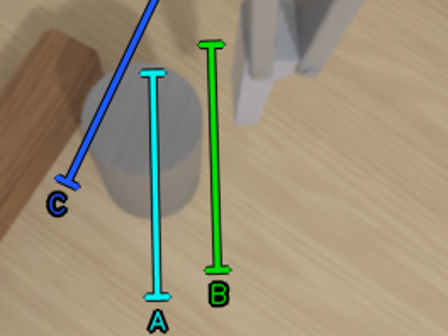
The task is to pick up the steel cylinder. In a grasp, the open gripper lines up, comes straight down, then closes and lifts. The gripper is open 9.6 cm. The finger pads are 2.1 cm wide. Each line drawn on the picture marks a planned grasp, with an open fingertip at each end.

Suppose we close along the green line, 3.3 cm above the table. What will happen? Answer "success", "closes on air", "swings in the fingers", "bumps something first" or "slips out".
slips out
